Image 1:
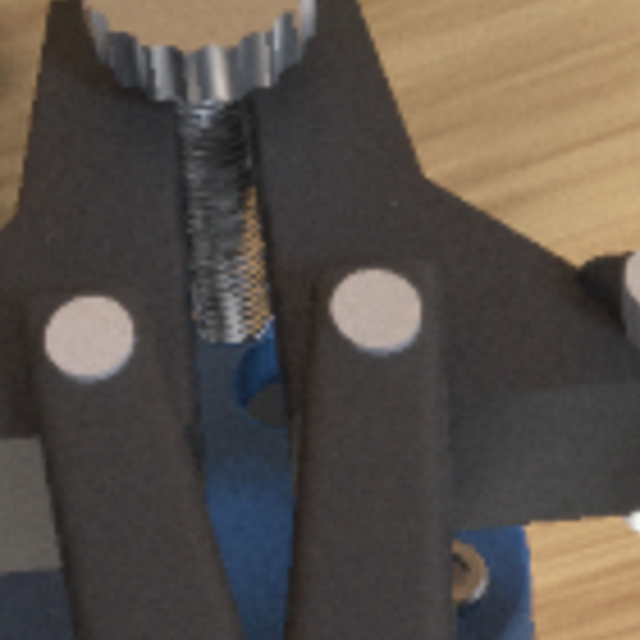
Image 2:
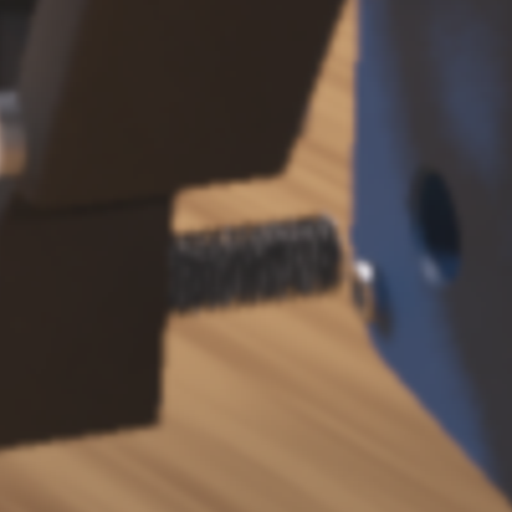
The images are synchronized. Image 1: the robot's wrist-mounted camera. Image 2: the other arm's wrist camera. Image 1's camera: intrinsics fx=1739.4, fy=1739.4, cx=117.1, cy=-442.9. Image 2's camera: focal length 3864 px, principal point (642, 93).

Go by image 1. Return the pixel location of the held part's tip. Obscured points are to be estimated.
(231, 312)
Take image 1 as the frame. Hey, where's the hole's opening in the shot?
(284, 375)
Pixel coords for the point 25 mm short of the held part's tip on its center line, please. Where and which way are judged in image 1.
(205, 59)
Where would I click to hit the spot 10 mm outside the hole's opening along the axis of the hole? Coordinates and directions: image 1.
(271, 286)
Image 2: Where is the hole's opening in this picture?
(434, 226)
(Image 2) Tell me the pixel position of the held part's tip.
(331, 253)
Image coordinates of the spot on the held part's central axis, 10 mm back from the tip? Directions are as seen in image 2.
(187, 273)
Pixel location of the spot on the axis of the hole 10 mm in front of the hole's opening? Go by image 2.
(298, 249)
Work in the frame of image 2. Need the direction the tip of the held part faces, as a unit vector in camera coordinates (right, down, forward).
[0.91, -0.11, 0.41]
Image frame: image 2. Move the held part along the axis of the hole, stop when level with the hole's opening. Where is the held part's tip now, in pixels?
(452, 233)
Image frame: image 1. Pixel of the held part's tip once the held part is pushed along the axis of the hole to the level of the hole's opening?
(244, 391)
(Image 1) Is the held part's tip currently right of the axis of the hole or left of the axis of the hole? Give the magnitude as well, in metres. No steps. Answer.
left, 0.003 m
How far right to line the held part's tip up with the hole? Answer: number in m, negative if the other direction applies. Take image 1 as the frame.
0.003
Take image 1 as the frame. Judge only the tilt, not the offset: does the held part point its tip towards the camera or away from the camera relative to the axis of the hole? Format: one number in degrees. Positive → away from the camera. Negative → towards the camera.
1
